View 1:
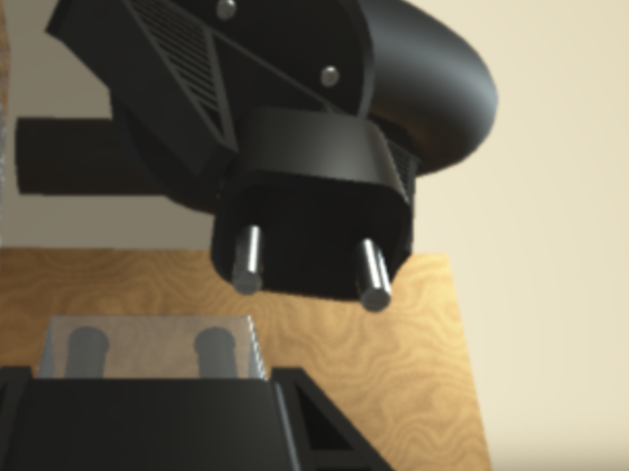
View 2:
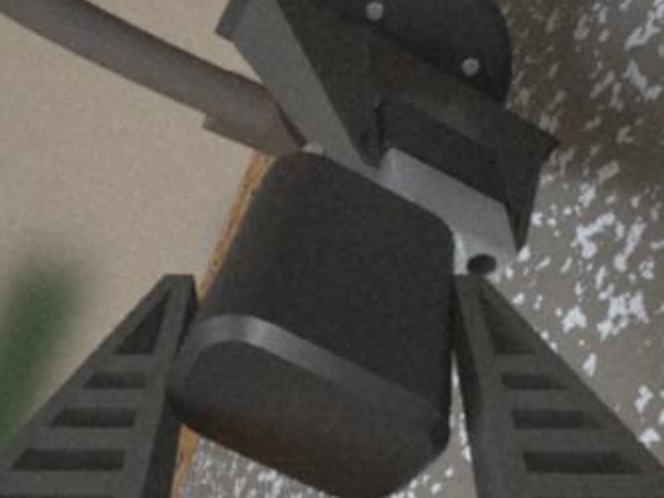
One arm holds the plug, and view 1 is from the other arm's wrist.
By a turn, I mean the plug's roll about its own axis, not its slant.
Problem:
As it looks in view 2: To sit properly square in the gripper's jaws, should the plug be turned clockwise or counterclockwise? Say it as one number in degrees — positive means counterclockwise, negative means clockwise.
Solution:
27

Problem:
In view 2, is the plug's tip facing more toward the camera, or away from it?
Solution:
away

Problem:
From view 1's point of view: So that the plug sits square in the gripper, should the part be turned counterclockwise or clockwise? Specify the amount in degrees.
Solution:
27 degrees clockwise
